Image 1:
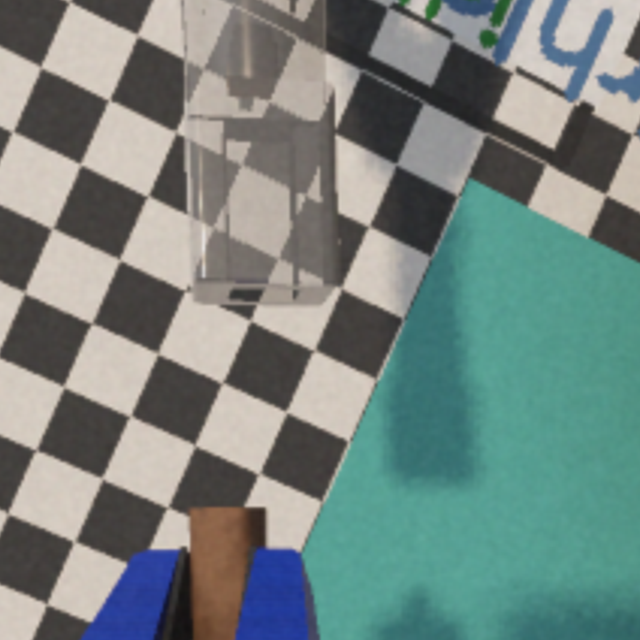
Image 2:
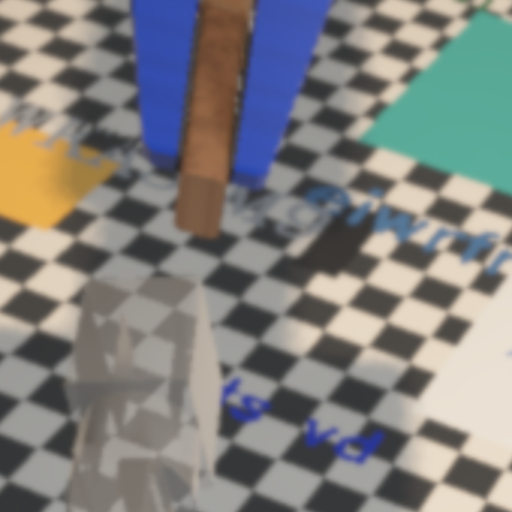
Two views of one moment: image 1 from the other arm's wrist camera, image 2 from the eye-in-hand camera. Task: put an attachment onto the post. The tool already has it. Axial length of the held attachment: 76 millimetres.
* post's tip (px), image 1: (228, 508)
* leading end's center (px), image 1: (263, 295)
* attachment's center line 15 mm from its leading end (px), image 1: (257, 127)
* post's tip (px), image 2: (199, 206)
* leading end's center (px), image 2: (156, 333)
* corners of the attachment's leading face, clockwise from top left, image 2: (83, 278), (200, 273), (223, 385), (116, 389)
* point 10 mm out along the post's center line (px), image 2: (193, 258)
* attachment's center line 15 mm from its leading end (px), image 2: (143, 424)
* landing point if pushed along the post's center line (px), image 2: (171, 228)
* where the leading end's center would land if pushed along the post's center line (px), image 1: (269, 508)
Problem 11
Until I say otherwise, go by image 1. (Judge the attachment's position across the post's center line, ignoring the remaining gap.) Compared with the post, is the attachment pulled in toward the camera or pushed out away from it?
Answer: Pushed out
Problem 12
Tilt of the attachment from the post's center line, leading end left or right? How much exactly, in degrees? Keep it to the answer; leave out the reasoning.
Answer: 0°
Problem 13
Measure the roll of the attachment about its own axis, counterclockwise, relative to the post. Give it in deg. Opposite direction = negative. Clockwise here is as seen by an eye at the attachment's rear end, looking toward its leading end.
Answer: 18
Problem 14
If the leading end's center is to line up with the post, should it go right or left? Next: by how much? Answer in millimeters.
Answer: 3.7 mm left
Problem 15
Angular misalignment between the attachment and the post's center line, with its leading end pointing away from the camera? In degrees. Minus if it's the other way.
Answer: 1
